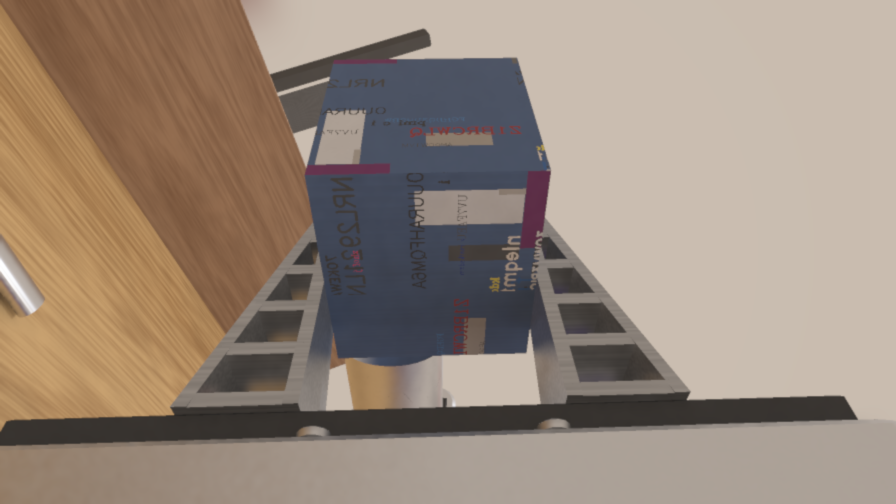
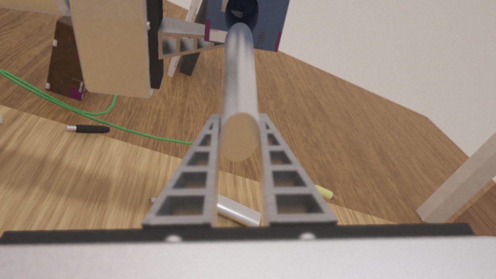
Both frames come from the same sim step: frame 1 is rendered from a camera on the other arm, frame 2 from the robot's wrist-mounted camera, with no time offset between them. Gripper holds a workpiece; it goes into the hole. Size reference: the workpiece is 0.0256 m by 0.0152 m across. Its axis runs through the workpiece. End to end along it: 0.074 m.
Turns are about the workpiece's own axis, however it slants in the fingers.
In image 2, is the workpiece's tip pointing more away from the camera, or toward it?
away

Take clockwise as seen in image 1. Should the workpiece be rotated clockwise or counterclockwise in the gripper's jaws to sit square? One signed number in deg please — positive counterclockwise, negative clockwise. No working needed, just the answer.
-7.5

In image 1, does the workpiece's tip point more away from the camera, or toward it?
toward
